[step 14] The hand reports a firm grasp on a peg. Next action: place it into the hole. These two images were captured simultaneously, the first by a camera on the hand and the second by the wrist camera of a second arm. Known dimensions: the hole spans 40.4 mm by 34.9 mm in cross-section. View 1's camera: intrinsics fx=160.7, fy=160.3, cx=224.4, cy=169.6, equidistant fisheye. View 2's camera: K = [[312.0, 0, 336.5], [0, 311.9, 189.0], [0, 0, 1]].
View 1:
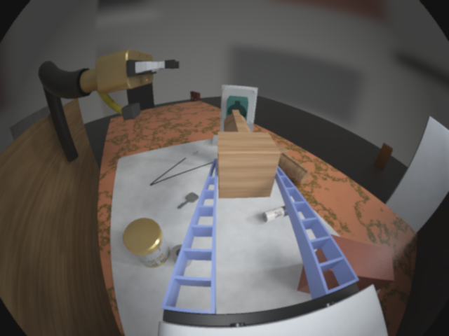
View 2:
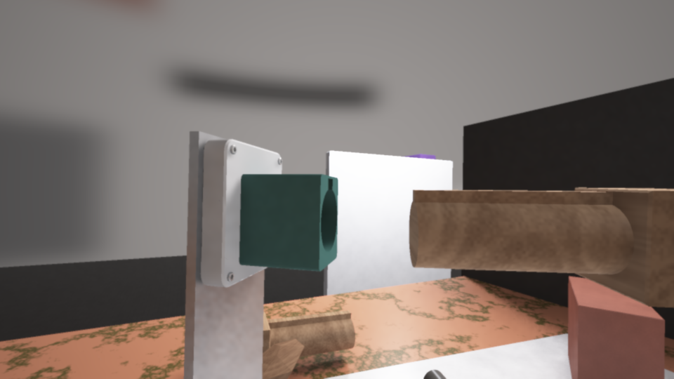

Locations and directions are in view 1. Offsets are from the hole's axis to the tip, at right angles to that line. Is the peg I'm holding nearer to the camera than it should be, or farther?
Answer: It's farther than it should be.

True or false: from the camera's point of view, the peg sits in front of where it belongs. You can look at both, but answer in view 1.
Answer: False

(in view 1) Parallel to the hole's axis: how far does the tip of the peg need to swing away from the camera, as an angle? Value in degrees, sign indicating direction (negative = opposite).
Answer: -1.2

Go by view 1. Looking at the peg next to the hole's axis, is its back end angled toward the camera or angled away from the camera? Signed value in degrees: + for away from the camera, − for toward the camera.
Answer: -1.2

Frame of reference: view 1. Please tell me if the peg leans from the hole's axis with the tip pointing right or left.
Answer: Left
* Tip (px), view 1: [234, 124]
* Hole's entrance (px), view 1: [236, 113]
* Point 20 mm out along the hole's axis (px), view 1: [236, 116]
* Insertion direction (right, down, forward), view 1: [0.12, -0.58, 0.81]
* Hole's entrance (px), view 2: [329, 220]
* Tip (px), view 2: [413, 233]
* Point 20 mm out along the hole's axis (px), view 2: [365, 221]
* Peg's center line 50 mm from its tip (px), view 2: [514, 235]
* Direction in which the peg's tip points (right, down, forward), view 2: [-1.00, -0.01, 0.10]
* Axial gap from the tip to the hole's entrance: 45 mm
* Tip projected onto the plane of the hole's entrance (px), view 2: [329, 229]
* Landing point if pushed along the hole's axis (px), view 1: [236, 116]
